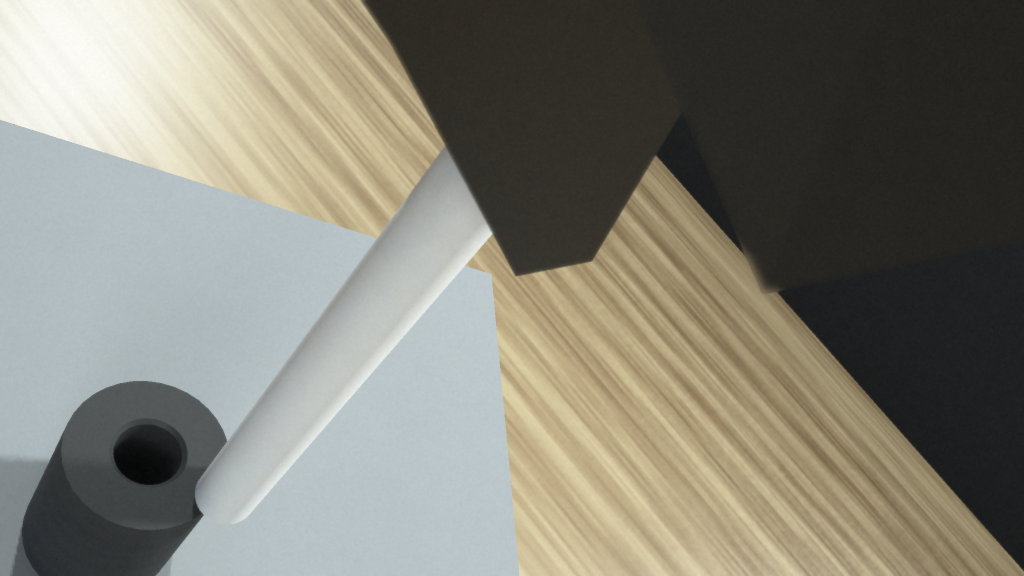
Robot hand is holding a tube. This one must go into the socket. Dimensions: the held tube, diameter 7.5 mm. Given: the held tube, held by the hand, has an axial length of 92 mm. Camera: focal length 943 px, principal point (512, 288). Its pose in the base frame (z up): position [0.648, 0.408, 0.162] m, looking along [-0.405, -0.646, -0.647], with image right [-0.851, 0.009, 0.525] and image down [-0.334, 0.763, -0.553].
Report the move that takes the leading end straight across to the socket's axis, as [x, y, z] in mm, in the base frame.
[10.1, -3.2, 0.0]

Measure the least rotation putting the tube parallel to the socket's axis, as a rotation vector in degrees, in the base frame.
[0, 0, 0]

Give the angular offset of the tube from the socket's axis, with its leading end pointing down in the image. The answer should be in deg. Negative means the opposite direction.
0

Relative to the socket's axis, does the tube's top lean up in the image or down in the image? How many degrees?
0°

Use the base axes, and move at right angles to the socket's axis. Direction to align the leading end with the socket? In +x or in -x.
+x

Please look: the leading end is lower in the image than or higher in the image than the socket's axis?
lower

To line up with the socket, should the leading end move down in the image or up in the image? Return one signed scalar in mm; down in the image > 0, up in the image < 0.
-3.1

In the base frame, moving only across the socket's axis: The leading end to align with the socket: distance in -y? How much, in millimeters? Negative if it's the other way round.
3.2

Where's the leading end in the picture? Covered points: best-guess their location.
(225, 495)

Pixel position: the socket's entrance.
(149, 452)

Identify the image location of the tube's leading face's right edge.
(254, 503)

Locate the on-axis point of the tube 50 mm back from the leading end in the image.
(408, 266)

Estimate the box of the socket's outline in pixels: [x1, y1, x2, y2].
[114, 422, 183, 483]

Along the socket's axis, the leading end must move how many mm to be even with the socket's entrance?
0.1 mm

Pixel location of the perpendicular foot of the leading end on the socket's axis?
(149, 451)

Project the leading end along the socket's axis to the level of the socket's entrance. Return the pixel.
(225, 496)
